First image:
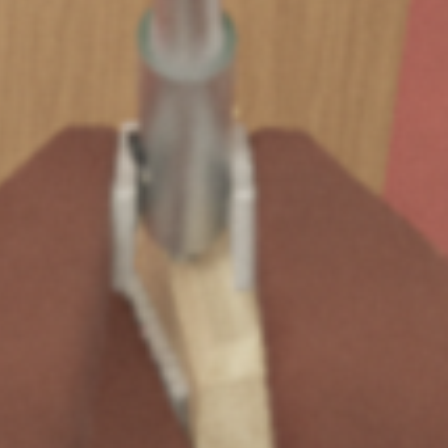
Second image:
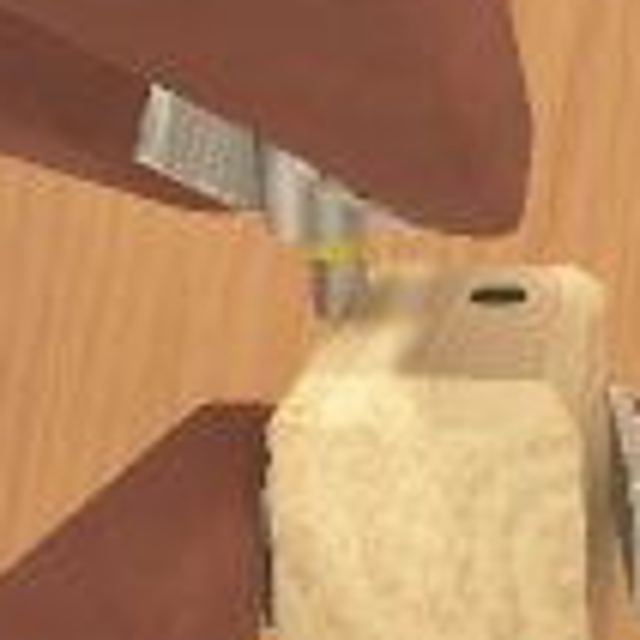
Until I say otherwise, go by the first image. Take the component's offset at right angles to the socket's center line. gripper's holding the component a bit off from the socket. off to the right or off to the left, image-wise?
to the left

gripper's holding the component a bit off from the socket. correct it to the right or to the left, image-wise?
to the right

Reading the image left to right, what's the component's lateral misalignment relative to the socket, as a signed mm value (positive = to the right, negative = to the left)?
-8.8 mm

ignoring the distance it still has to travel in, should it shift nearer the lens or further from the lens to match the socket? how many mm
further from the lens, 8.1 mm

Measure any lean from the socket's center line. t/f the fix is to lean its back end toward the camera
false
